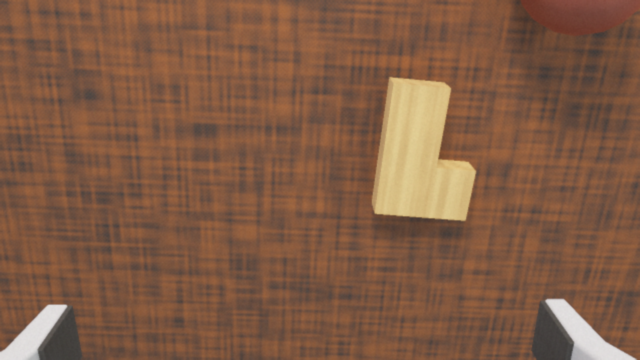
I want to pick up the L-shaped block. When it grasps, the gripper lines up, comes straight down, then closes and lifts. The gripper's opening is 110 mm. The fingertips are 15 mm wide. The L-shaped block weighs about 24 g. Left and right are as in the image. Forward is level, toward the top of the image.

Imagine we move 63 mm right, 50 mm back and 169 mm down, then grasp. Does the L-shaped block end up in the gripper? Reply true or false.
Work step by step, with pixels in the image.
Open fingertips: (322, 215) and (517, 214)
Their height above the table: 9 mm
Way in: clear.
The fingers overlap it by 6 mm from their tips.
Width at the pads: 50 mm
Once gripped, the pads press on it head-on.
Weight: about 24 g
Center of mass: (417, 158), 30 mm horizontally from the middle of where it's gripped
The pads can hold that.
Answer: true

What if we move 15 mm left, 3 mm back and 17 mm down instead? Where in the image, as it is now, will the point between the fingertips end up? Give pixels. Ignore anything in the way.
(254, 301)

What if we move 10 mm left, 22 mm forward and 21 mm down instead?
(268, 208)

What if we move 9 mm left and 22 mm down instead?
(275, 280)
